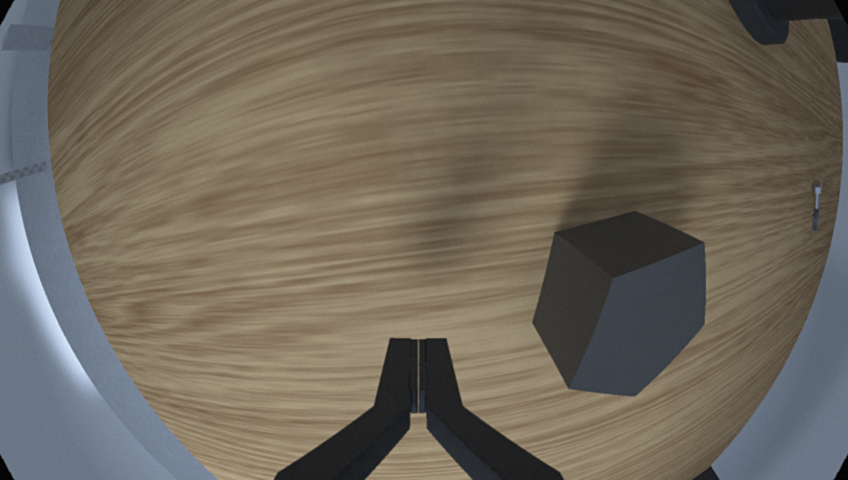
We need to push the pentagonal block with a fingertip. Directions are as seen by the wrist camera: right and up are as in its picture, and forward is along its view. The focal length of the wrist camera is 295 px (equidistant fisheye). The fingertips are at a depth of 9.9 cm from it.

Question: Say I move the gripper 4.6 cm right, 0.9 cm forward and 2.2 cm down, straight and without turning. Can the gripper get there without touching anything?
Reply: Yes

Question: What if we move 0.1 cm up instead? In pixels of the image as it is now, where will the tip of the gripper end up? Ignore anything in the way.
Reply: (418, 347)

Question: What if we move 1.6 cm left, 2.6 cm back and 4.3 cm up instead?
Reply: (352, 224)

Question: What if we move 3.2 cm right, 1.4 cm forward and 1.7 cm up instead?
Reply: (500, 295)

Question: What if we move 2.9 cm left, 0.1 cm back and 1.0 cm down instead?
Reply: (340, 372)

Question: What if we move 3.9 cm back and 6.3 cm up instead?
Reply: (414, 127)
